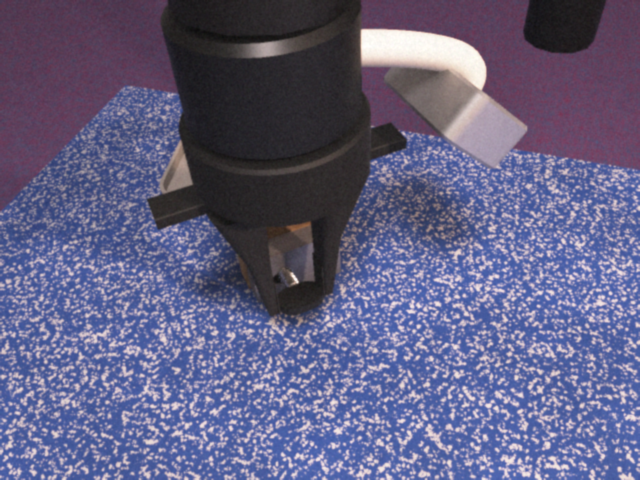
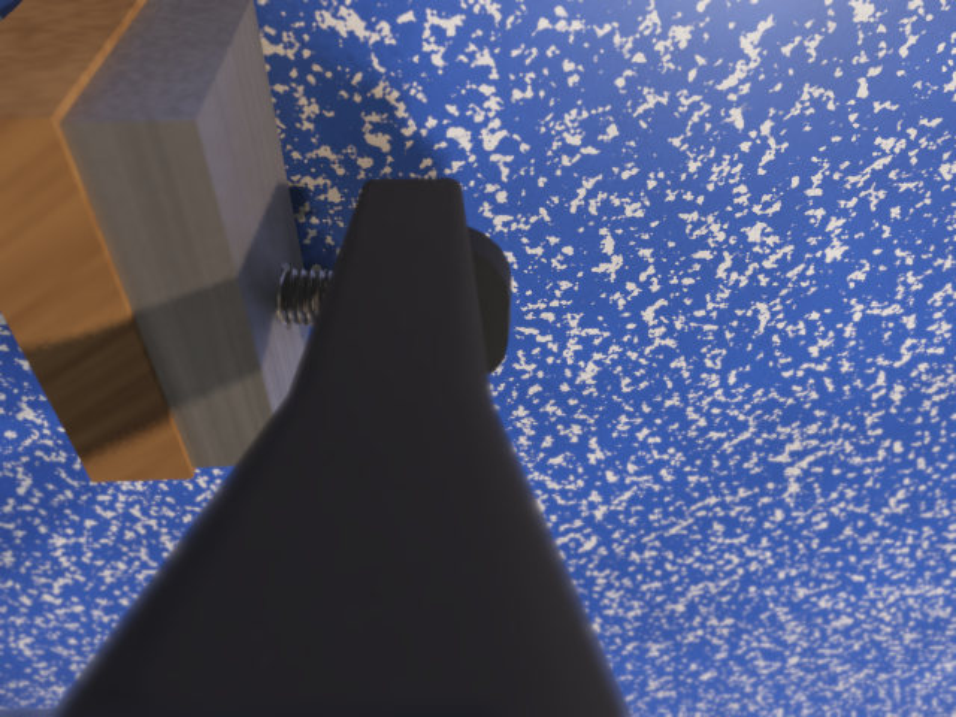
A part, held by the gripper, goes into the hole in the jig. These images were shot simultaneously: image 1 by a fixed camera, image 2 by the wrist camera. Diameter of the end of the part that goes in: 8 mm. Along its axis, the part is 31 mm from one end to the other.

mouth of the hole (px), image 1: (279, 278)
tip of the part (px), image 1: (285, 272)
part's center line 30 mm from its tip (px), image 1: (305, 307)
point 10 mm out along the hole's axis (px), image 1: (286, 291)
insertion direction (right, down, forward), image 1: [-0.41, -0.65, 0.64]
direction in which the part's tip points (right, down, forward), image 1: [-0.40, -0.54, 0.74]
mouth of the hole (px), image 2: (287, 296)
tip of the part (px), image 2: (284, 296)
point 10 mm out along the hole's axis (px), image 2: (356, 294)
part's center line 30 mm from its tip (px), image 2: (501, 311)
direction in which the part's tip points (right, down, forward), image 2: [-0.99, -0.07, 0.08]
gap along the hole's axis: 0.0007 m
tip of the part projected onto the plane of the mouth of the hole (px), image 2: (279, 296)
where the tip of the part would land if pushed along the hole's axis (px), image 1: (284, 271)

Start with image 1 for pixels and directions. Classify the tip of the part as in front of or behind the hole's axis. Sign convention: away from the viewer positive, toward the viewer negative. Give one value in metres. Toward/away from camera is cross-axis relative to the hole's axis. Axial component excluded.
-0.0033

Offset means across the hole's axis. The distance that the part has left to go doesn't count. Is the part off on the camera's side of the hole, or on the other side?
the camera's side

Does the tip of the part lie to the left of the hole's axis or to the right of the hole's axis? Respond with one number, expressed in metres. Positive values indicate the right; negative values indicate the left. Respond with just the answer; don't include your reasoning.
0.0041

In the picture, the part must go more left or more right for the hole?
More left

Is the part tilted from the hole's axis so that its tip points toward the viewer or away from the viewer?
away

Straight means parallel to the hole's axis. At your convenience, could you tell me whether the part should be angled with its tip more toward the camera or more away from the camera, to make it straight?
Toward

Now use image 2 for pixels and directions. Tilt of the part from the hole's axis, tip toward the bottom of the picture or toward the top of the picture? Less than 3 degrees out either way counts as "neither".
up
